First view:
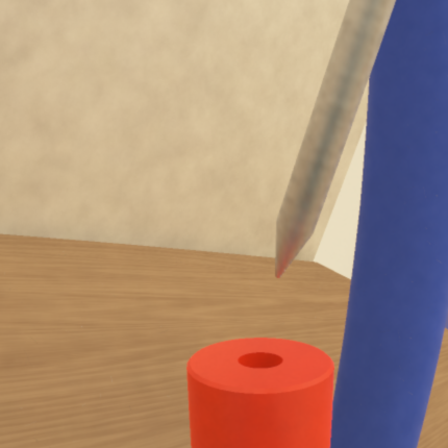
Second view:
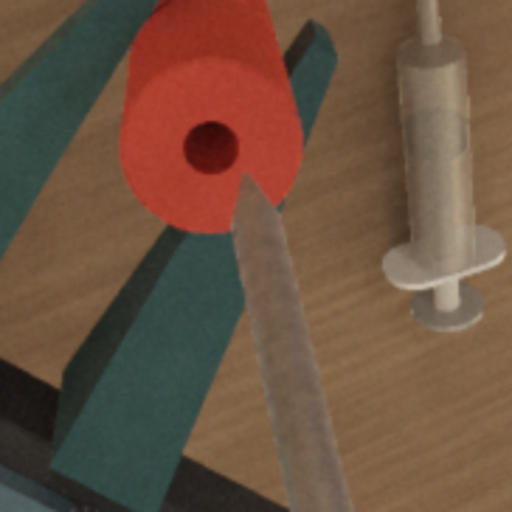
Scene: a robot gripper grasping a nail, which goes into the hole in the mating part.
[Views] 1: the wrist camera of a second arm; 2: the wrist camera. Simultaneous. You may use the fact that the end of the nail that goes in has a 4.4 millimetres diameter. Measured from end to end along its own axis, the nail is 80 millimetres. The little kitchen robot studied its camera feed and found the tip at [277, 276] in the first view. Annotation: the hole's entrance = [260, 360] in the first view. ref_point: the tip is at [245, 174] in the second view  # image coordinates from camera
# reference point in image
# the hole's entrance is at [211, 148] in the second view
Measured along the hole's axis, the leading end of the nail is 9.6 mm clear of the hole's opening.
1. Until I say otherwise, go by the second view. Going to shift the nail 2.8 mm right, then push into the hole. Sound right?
No. That move goes the wrong way. Swing the nail's tail end 4° left and 22° closer to the camera, pivoting on its tip. Move the nail 2.8 mm left. Then slide it straight in.
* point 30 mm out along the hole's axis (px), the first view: [260, 96]
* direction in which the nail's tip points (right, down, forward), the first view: [-0.28, 0.84, 0.47]
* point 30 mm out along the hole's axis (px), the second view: [221, 271]
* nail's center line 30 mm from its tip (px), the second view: [304, 438]
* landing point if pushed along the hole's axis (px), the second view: [240, 141]
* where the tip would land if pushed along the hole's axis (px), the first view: [276, 354]

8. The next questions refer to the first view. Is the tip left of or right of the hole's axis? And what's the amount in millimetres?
right, 2.0 mm

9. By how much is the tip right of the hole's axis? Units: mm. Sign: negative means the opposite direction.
+2.0
